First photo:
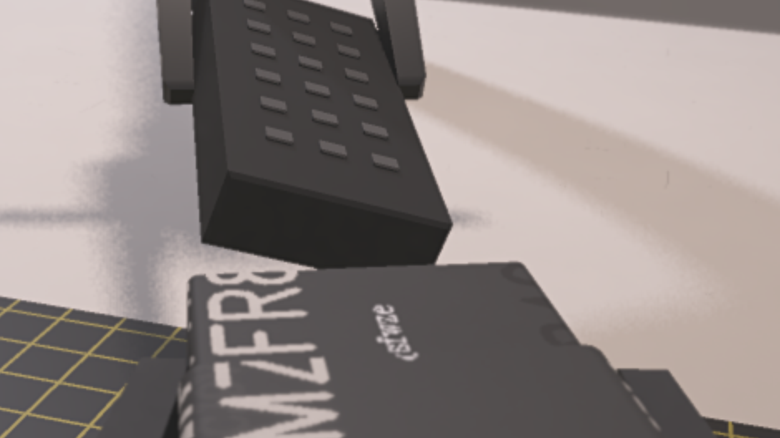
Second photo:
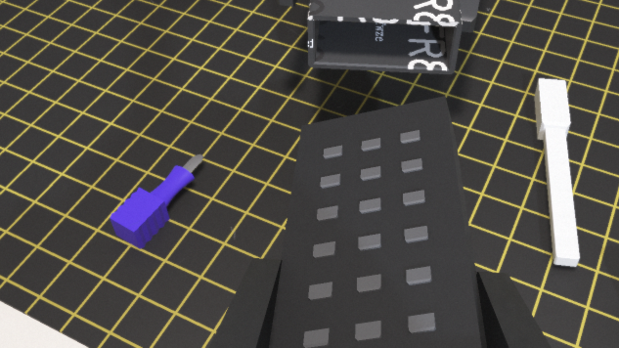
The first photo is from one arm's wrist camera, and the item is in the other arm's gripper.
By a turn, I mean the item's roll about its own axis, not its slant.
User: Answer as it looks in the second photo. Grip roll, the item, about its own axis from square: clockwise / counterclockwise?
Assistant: counterclockwise
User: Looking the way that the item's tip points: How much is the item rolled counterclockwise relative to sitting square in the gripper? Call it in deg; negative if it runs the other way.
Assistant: 17.4
